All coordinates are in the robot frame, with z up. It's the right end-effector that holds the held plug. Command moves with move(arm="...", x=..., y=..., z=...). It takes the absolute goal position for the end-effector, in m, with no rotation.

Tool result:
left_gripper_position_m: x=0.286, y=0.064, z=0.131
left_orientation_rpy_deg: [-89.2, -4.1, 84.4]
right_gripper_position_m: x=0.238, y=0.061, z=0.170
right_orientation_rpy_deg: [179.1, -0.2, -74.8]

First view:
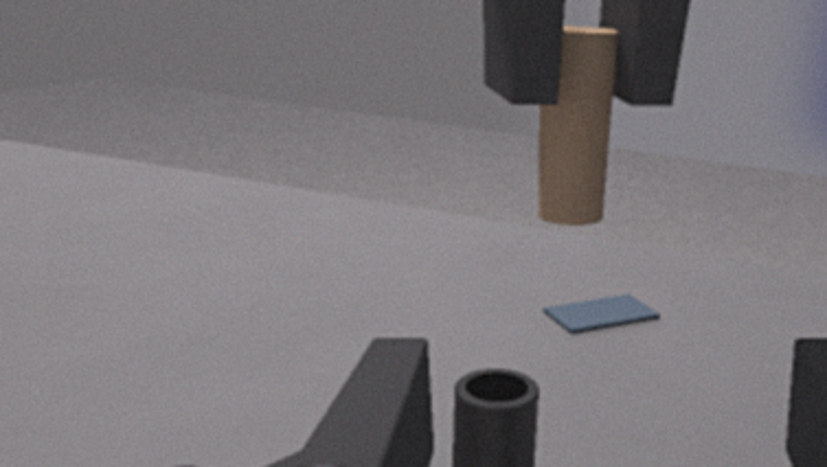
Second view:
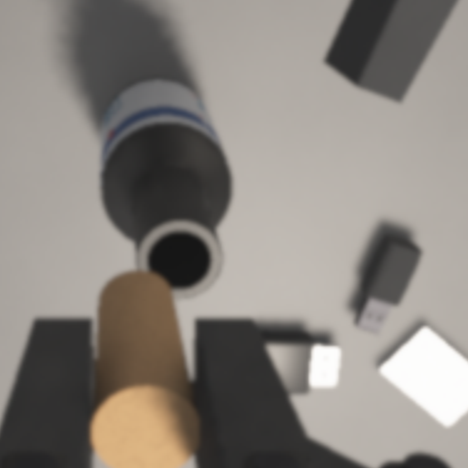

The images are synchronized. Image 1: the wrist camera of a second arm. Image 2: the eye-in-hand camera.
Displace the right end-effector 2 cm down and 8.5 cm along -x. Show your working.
Now at x=0.238, y=0.061, z=0.170
Move by x=-0.085, y=0.000, z=-0.020
x: 0.238 - 0.085 = 0.153
y: 0.061 + 0.000 = 0.061
z: 0.170 - 0.020 = 0.150
Answer: move(arm="right", x=0.153, y=0.061, z=0.150)
